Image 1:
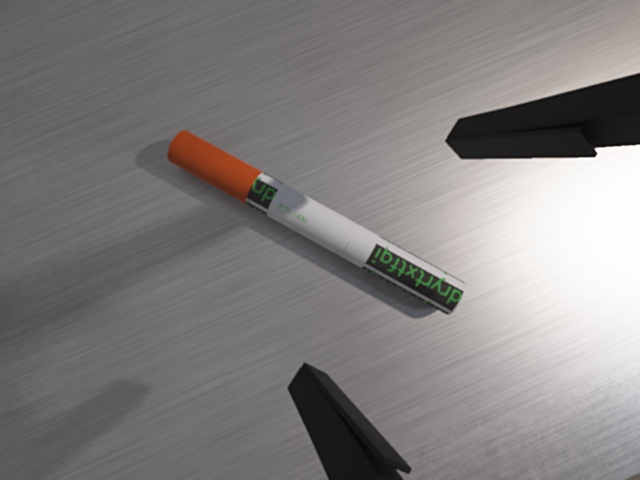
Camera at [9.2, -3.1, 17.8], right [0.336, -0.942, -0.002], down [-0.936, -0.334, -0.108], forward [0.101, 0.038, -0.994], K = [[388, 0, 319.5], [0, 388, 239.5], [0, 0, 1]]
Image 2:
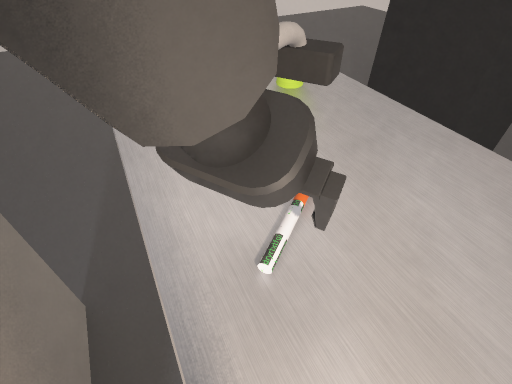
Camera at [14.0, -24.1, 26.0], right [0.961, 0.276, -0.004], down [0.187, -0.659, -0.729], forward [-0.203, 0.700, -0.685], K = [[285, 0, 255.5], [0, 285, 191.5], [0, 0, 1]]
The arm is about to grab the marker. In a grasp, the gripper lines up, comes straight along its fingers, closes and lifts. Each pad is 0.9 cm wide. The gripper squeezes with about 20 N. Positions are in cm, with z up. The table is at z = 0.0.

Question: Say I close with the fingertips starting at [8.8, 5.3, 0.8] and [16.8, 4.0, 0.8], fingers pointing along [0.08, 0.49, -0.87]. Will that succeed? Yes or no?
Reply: Yes
